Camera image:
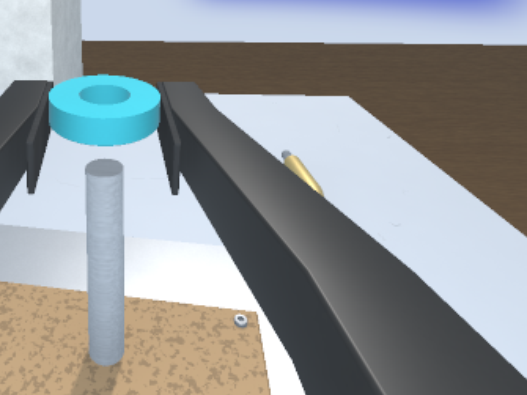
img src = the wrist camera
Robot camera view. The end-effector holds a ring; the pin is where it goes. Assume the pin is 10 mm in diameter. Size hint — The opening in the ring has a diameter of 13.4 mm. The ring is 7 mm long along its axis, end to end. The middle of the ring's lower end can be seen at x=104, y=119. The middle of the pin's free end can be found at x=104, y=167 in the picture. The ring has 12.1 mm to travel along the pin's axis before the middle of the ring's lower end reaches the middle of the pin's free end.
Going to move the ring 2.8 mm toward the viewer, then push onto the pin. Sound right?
No. Swing the ring's upper end 3° away from the viewer, pivoting on its leading end. Then make that move, and slide it straight on.
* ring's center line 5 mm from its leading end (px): x=104, y=101
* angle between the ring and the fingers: 90°
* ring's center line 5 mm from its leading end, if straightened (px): x=104, y=101
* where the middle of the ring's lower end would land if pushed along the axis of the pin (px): x=104, y=162
